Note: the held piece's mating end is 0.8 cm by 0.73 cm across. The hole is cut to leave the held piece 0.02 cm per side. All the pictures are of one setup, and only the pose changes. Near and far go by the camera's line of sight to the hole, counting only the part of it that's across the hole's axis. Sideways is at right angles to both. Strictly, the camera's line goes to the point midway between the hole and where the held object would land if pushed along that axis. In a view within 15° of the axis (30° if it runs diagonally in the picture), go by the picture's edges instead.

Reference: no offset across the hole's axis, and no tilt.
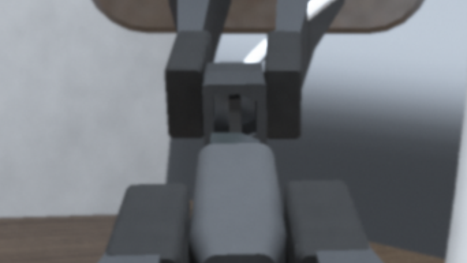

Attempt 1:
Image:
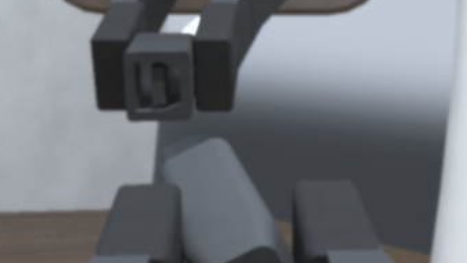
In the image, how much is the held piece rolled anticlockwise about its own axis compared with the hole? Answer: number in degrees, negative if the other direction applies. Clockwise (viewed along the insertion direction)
24

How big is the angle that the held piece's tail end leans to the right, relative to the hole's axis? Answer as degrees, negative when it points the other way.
8

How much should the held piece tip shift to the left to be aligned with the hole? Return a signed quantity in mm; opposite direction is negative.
7

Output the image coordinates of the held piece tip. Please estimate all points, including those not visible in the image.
(196, 160)

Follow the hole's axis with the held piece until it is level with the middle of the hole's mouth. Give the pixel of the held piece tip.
(200, 123)

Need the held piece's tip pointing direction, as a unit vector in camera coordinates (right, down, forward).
[-0.18, -0.35, 0.92]

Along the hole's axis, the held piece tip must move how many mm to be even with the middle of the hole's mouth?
Hard to tell when looking along the axis: about 14 to 32 mm. A side view would settle it.

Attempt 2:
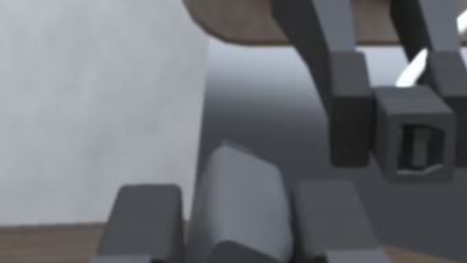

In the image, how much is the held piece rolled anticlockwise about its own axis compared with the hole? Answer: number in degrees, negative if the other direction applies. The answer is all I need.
-24

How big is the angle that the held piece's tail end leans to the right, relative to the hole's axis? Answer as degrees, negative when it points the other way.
1

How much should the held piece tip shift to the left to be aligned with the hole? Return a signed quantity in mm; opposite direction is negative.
-28

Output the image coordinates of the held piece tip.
(236, 171)

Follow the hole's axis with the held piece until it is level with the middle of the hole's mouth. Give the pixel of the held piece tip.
(235, 151)

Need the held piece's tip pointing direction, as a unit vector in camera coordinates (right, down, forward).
[-0.04, -0.31, 0.95]

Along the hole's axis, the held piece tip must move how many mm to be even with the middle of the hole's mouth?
13 mm
